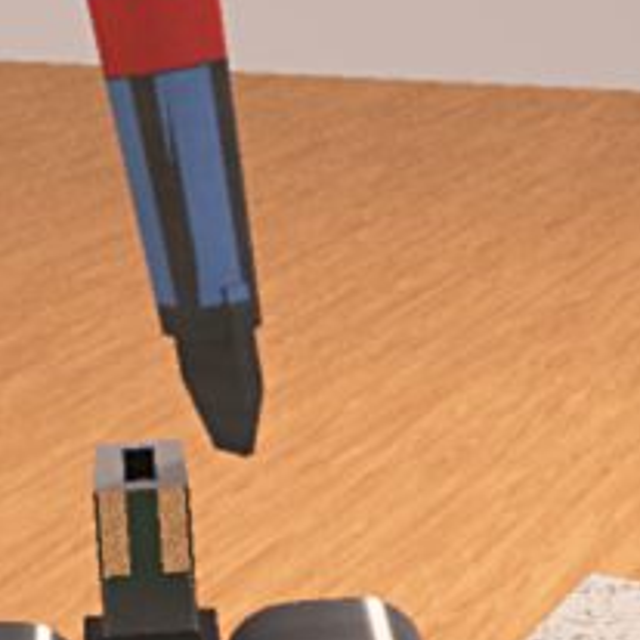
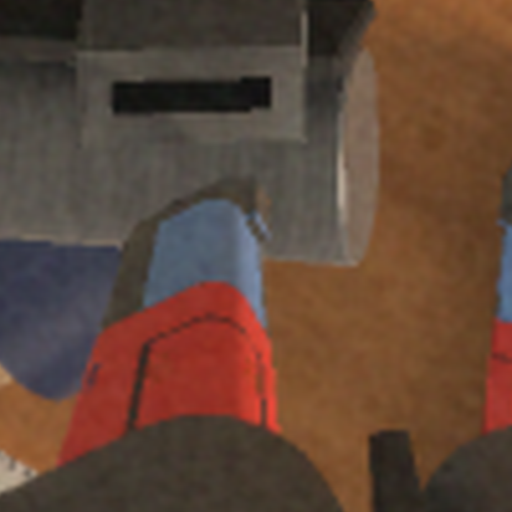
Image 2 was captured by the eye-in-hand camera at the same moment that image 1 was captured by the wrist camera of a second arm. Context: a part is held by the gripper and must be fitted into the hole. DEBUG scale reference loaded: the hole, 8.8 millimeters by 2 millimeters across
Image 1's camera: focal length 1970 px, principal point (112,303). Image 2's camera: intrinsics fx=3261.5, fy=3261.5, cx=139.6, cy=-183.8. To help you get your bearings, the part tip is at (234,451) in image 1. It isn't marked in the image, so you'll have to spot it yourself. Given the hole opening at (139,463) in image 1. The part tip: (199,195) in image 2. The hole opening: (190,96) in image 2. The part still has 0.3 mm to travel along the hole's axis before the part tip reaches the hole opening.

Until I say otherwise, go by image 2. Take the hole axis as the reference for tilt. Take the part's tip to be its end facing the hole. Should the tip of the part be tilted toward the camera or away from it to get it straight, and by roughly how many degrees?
Toward the camera, 6°
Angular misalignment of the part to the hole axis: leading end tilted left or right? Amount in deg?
1 deg right
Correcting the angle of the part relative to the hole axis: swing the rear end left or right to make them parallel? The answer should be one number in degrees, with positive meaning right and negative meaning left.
+1
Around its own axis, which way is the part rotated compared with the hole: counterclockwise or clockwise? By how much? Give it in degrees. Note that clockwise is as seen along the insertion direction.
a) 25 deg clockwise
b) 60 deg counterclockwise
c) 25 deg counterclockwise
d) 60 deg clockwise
c
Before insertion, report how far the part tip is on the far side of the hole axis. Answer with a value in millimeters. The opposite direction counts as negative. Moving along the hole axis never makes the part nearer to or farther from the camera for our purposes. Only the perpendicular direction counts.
+5.8
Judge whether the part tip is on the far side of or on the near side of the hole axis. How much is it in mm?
5.8 mm to the far side
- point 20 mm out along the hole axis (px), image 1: (115,138)
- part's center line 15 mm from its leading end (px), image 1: (191,212)
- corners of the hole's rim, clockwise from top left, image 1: (122,448), (153,446), (157,480), (123,482)
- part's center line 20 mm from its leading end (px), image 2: (184,326)
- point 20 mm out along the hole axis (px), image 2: (178,257)
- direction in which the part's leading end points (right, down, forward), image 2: [0.05, -0.21, 0.98]
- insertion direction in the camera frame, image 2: [0.05, -0.31, 0.95]
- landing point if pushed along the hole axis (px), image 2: (199,193)
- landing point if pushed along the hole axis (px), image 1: (234,456)
